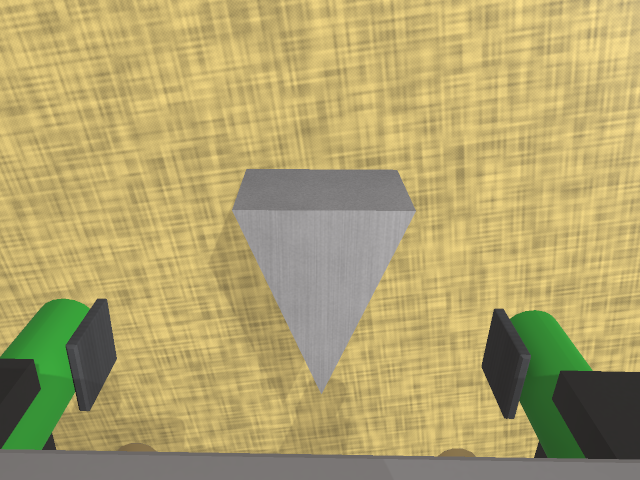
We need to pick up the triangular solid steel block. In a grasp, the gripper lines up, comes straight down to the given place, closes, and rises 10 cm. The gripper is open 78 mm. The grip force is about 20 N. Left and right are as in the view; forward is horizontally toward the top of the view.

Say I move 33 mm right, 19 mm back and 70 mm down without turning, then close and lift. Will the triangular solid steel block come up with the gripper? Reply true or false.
false

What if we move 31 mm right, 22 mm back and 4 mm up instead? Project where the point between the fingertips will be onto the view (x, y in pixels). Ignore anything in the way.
[443, 423]

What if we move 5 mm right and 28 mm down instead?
[324, 268]

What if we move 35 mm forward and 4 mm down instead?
[299, 168]
